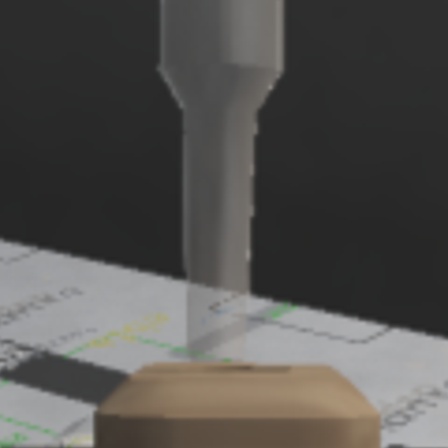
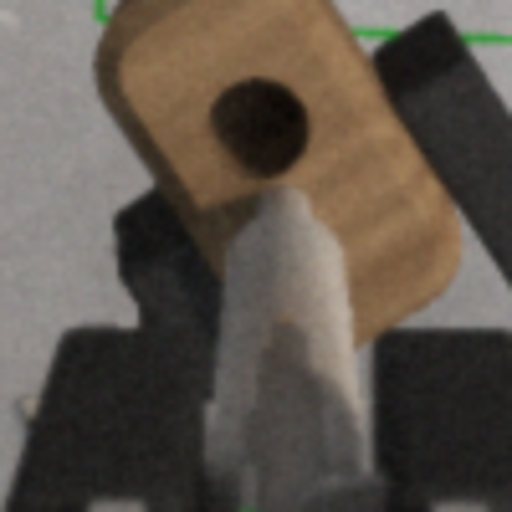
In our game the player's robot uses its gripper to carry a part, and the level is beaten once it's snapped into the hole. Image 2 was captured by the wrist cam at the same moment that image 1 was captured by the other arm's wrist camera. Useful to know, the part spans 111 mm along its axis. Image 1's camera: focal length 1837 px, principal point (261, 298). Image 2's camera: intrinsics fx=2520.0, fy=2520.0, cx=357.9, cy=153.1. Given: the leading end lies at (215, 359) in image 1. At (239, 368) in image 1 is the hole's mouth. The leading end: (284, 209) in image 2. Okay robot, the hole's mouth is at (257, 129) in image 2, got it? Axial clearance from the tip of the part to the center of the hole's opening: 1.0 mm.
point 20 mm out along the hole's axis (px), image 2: (255, 177)
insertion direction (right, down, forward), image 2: [-0.03, -0.20, 0.98]
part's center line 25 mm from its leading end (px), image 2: (285, 279)

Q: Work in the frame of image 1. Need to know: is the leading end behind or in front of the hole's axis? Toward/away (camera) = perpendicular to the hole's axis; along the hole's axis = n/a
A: in front

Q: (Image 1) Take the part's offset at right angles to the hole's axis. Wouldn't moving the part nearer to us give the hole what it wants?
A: No
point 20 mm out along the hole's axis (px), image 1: (241, 115)
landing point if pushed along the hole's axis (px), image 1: (215, 372)
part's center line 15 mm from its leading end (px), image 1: (218, 159)
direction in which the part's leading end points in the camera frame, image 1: [-0.02, 1.00, 0.00]
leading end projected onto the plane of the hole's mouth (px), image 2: (284, 206)
